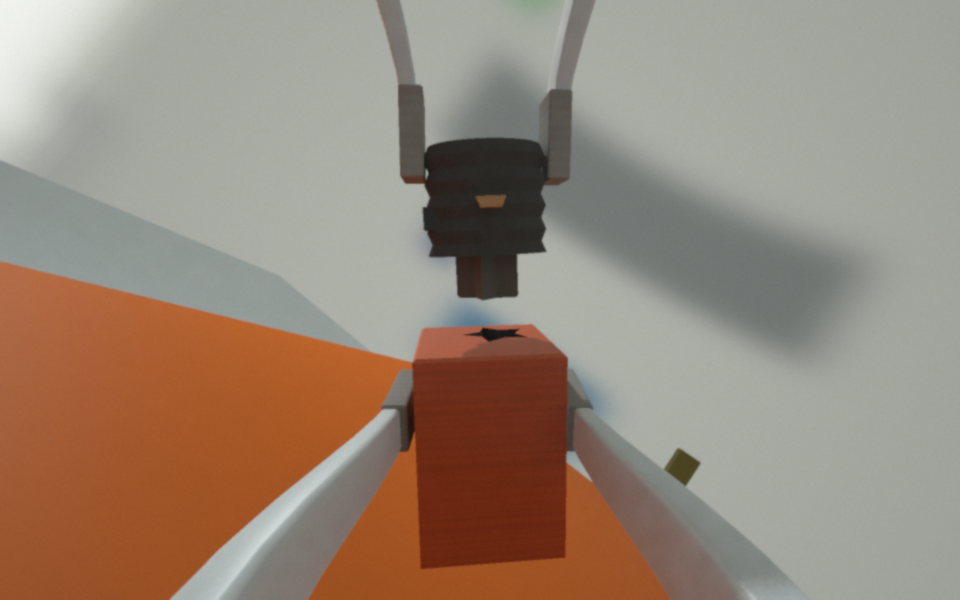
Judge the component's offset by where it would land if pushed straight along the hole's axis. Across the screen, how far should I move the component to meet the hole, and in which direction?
2.0 mm to the right

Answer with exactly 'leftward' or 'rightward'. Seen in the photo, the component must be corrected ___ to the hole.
rightward
